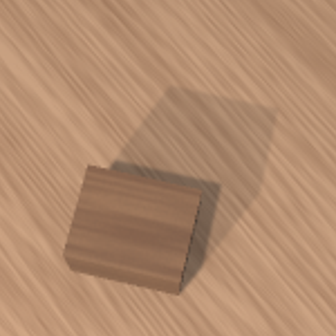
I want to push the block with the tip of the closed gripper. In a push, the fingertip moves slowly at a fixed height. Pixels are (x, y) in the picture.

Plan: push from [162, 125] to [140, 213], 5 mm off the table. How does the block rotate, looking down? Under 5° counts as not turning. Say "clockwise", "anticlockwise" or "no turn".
no turn
